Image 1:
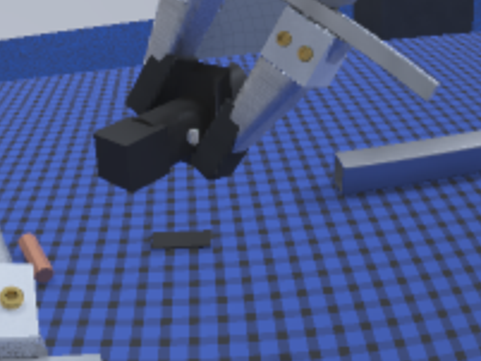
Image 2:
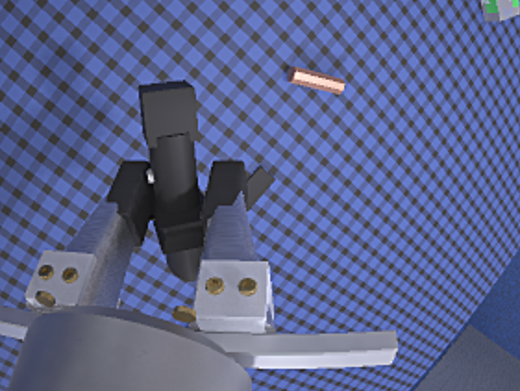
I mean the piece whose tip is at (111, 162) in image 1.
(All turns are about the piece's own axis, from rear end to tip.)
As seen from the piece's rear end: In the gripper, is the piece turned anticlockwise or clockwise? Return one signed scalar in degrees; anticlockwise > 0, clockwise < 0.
-25.7

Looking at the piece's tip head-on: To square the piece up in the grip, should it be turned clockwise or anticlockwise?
clockwise

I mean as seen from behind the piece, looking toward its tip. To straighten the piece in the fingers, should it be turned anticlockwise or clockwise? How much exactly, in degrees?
anticlockwise, 25.7 deg
